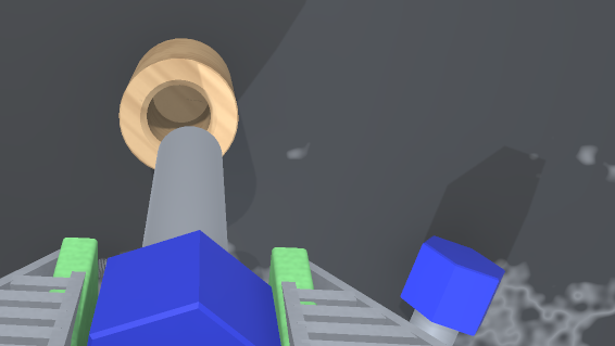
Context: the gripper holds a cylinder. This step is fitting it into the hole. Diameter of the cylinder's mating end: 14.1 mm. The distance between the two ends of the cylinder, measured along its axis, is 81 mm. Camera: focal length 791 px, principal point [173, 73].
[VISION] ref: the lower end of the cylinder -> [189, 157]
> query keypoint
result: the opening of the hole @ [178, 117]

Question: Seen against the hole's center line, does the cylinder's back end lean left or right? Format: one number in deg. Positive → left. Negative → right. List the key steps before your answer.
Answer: Tip at [189, 157]
50 mm back along its center line: [184, 272]
If it were straight, that would be at [185, 245]
The difference has a component of 1.9 px left
At about 6.43 px/mm, that's 1.9 / 6.43 = 0.3 mm
Its back end leans asin(0.3 / 50) = 0° that way
Answer: 0
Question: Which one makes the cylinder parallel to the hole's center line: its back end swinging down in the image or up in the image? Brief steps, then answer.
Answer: Tip at [189, 157]
50 mm back along its center line: [184, 272]
If it were straight, that would be at [185, 245]
The difference has a component of 27.4 px down in the image
At about 6.07 px/mm, that's 27.4 / 6.07 = 4.5 mm
Its back end leans asin(4.5 / 50) = 5° that way, so its tip points up in the image
Answer: Up
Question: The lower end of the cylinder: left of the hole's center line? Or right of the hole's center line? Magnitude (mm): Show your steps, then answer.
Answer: Tip at [189, 157], hole at [178, 117]
Gap along the axis ≈ 35.8 mm
Pushed straight in, it lands at [191, 119]
Its miss has a component of 12.8 px right
Scale that way ≈ 3.82 px/mm
Offset = 12.8 / 3.82 = 3.4 mm
Answer: 3.4 mm right
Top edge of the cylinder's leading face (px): [189, 126]
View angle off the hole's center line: 13°
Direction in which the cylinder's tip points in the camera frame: [0.04, -0.26, 0.97]
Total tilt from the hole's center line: 5°
